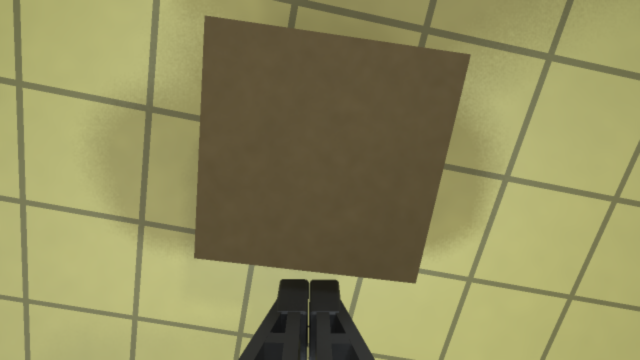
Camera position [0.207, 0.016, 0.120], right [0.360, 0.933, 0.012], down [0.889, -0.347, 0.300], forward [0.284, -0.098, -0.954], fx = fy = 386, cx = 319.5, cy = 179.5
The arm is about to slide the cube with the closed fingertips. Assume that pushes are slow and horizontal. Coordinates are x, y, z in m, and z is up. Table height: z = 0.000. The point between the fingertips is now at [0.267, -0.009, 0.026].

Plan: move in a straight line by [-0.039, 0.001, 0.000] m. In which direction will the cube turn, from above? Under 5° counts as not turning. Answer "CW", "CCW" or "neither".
CW
